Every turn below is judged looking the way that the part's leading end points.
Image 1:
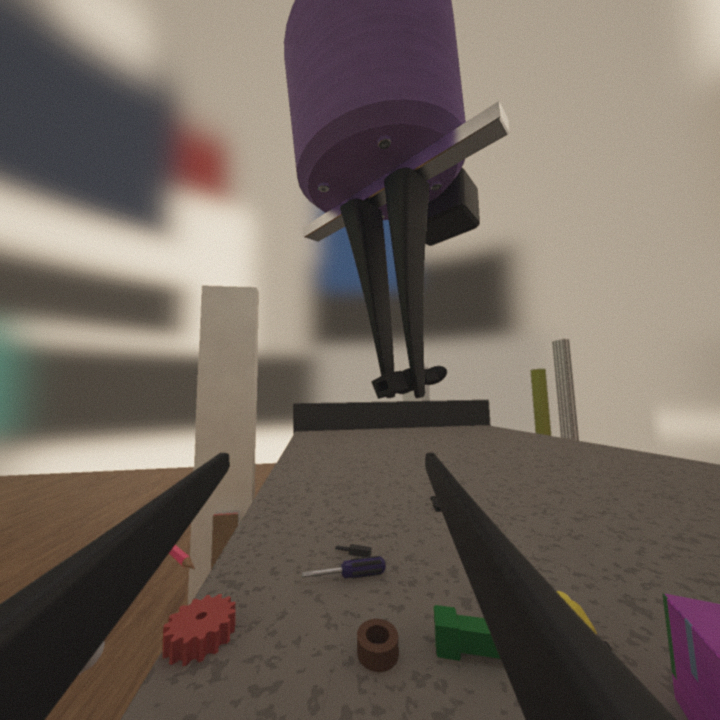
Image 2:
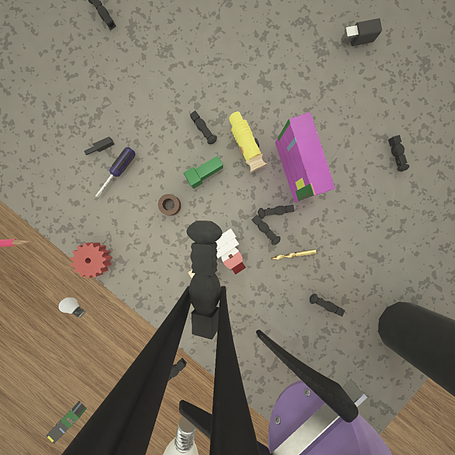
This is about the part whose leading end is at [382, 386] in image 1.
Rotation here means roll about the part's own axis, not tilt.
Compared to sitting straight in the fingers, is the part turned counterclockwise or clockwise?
Clockwise
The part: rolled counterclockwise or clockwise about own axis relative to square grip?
Clockwise
